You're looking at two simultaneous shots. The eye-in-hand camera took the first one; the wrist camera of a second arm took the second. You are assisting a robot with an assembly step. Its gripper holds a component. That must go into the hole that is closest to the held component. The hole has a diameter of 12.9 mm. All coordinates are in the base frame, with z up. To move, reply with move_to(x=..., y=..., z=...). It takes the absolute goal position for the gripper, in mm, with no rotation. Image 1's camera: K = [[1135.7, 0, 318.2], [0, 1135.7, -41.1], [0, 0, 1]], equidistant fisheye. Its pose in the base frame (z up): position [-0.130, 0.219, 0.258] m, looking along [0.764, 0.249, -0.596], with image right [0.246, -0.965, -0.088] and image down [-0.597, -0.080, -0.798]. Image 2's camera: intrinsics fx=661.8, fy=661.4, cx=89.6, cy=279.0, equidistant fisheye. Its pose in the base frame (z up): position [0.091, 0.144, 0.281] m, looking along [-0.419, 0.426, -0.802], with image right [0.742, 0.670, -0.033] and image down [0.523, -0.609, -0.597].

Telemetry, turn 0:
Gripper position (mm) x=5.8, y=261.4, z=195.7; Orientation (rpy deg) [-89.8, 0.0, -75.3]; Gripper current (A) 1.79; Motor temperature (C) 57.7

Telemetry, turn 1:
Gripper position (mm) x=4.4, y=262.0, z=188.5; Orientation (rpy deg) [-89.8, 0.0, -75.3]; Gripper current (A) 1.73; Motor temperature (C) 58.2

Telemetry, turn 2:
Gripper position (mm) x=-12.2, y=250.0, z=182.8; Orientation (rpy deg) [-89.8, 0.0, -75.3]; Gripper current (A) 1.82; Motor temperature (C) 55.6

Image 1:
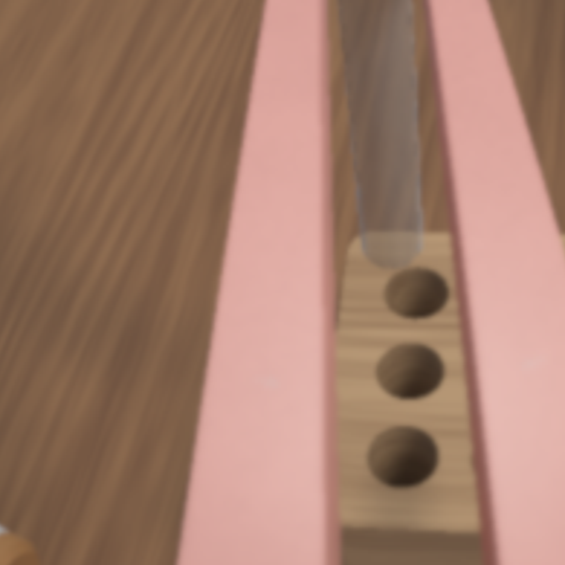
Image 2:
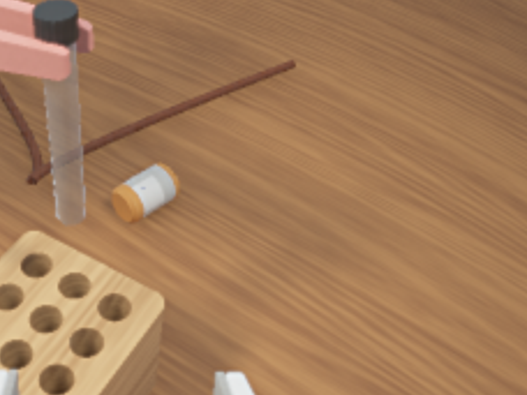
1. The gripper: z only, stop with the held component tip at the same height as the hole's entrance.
move_to(x=-12.2, y=250.0, z=145.0)
